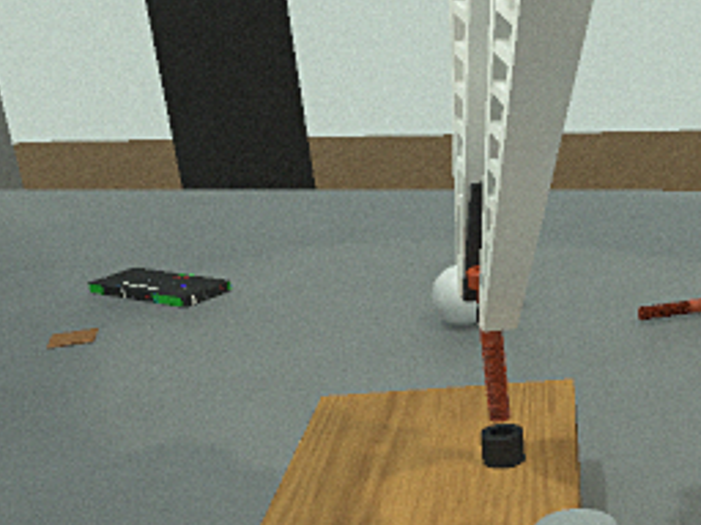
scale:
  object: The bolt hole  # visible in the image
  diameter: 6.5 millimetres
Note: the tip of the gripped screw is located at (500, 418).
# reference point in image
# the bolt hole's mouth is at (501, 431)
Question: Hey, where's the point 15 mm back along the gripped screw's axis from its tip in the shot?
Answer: (494, 365)

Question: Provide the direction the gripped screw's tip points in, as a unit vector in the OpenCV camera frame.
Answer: [0.08, 0.91, 0.40]

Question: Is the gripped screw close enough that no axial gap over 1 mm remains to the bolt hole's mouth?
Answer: No

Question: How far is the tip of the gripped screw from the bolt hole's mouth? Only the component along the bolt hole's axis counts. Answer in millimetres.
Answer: 3.9 mm

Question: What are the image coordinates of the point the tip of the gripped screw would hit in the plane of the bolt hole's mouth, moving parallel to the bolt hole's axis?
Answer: (501, 431)

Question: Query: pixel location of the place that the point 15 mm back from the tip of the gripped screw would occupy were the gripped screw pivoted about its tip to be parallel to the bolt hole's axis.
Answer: (494, 365)
